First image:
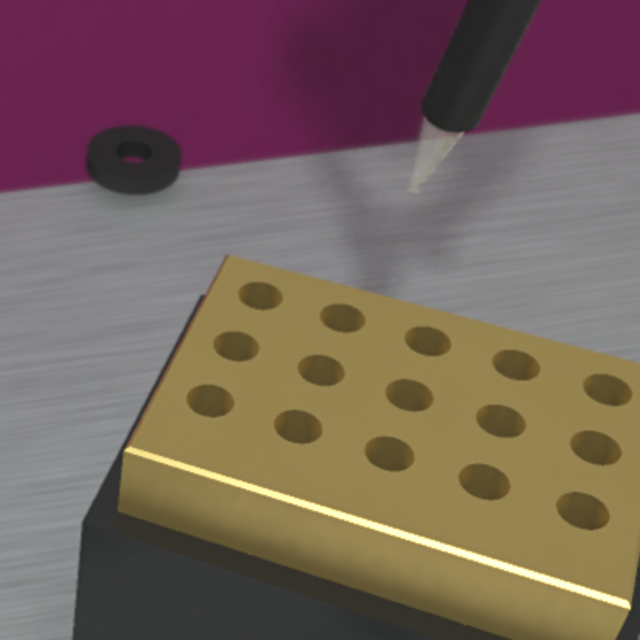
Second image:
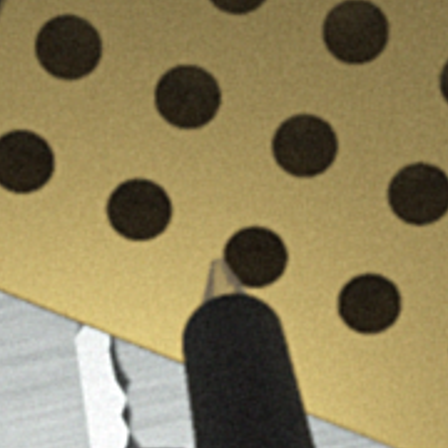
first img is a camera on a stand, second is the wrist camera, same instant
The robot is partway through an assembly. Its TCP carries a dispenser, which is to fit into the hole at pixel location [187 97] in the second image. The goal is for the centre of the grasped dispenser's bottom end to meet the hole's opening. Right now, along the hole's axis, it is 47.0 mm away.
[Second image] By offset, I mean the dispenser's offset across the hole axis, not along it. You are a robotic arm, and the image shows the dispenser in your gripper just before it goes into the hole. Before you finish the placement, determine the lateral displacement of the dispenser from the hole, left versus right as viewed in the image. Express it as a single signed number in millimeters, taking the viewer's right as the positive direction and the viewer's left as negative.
+6.2 mm

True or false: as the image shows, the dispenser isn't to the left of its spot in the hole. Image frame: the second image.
True

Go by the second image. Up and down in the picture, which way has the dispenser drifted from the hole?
Down

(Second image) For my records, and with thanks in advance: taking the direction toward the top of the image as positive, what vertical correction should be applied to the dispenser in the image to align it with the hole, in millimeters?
+6.7 mm

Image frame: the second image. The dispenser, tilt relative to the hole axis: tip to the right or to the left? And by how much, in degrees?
left, 8°

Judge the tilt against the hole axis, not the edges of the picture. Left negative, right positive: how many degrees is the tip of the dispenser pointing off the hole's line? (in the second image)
-8°

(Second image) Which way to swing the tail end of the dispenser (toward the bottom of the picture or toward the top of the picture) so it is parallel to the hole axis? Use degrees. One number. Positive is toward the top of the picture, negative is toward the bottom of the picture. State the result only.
6
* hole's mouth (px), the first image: (321, 370)
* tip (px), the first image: (412, 190)
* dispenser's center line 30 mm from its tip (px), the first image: (483, 42)
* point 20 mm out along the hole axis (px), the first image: (339, 289)
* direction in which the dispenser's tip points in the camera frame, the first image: [-0.13, 0.65, 0.75]
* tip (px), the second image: (217, 264)
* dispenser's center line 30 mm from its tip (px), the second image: (248, 415)
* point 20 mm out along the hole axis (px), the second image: (175, 135)
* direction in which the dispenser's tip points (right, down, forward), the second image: [-0.15, -0.29, 0.95]
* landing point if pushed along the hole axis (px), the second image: (235, 146)
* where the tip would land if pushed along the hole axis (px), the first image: (360, 394)

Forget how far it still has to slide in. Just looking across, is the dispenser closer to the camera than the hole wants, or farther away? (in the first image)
closer

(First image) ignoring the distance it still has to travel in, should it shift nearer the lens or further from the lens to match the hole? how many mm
further from the lens, 4.4 mm

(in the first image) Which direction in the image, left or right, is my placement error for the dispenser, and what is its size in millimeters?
Right, 8.0 mm

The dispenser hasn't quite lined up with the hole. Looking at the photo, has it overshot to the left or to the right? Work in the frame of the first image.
It has overshot to the right.
